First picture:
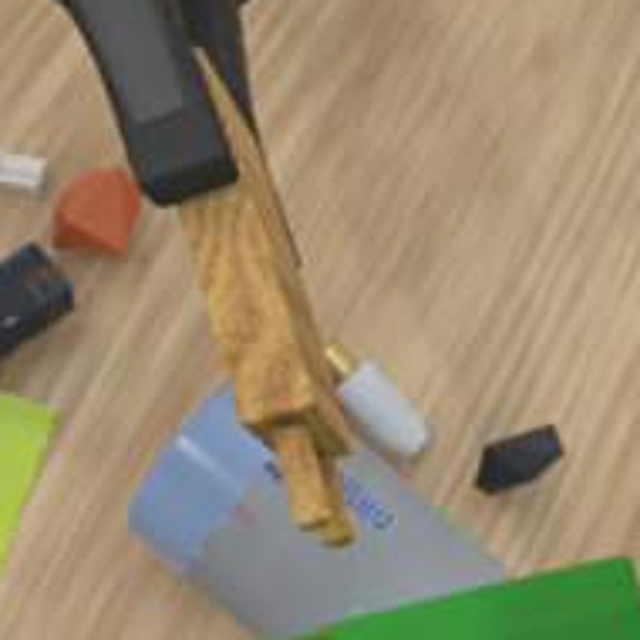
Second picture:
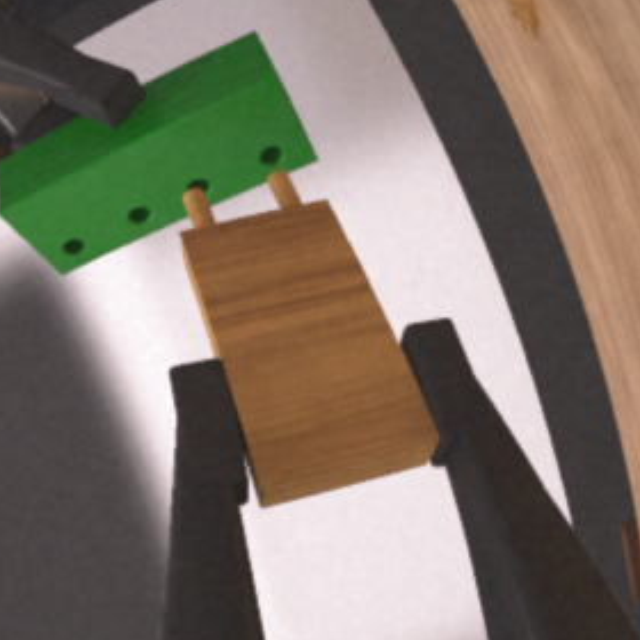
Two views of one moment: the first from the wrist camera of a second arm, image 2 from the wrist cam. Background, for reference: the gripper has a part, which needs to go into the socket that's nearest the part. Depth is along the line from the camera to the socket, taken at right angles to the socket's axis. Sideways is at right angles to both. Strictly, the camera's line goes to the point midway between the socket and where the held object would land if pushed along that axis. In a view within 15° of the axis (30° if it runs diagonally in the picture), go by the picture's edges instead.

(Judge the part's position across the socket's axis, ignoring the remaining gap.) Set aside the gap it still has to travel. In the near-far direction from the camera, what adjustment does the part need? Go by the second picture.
Move it farther from the camera.

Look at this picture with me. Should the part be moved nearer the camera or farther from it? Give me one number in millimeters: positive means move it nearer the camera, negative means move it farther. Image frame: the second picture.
-7 mm

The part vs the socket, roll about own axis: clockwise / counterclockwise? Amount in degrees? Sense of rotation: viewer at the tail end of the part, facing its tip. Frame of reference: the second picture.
clockwise, 20°

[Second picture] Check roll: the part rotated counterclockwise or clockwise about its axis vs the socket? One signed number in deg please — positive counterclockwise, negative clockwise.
-20
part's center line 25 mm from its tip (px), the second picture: (278, 286)
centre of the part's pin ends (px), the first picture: (328, 537)
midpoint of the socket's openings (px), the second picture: (235, 172)
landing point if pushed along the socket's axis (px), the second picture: (223, 150)
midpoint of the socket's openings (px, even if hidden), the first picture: (406, 610)
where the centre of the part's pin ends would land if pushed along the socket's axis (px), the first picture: (352, 623)
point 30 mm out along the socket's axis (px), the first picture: (335, 363)
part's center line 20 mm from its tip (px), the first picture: (284, 376)

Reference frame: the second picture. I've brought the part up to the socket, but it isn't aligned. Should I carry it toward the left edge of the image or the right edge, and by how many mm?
The right edge, 1 mm

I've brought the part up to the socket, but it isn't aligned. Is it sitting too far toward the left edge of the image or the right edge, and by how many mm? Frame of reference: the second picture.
The left edge, 1 mm
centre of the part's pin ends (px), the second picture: (235, 185)

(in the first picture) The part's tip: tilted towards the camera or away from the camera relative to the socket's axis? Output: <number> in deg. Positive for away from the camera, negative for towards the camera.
-4

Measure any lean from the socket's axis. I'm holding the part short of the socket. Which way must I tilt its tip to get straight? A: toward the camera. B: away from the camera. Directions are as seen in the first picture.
B
